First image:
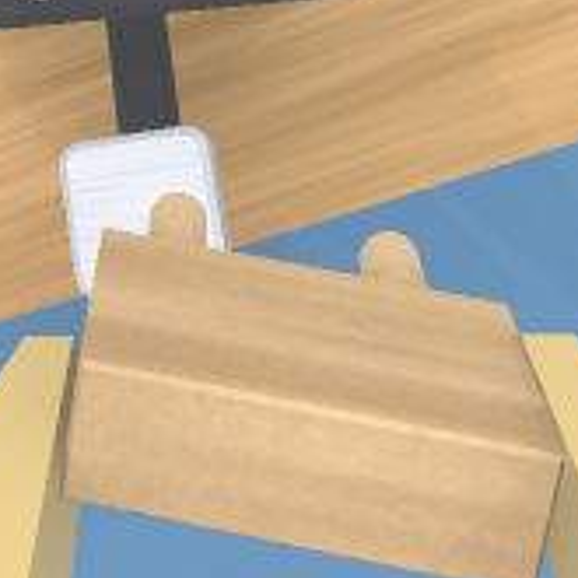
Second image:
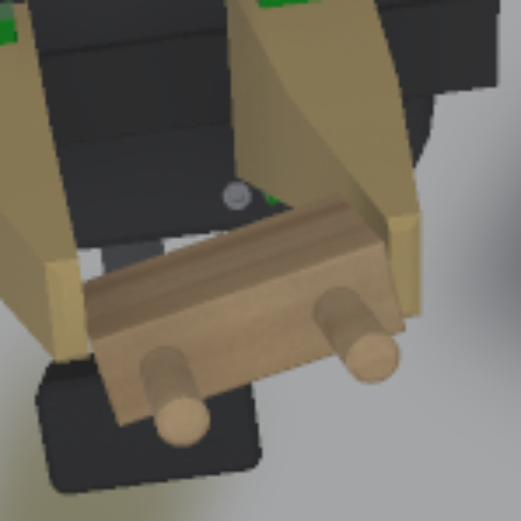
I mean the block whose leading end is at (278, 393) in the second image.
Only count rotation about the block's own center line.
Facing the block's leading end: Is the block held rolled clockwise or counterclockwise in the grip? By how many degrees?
counterclockwise, 12°
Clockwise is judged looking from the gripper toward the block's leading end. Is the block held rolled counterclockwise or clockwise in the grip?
clockwise
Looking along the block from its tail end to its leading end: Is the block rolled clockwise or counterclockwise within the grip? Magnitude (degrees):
clockwise, 12°
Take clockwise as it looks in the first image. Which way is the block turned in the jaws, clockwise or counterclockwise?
clockwise
